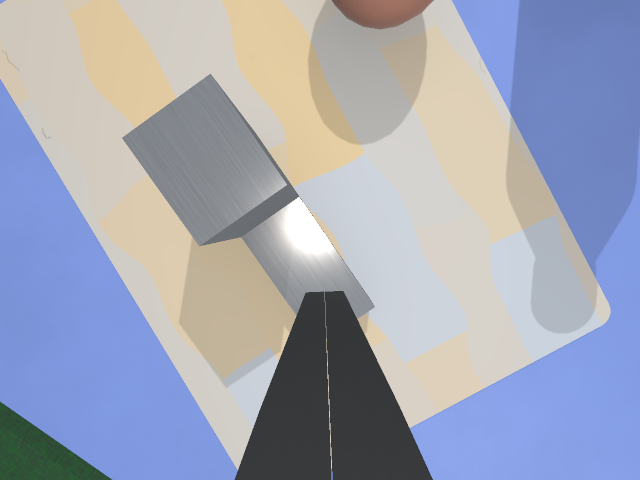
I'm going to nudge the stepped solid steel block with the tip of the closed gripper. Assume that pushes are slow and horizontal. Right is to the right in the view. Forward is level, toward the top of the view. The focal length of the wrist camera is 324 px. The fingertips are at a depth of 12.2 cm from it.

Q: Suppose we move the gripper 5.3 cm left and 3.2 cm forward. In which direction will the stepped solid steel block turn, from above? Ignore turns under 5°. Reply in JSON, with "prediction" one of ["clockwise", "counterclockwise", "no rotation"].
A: {"prediction": "clockwise"}
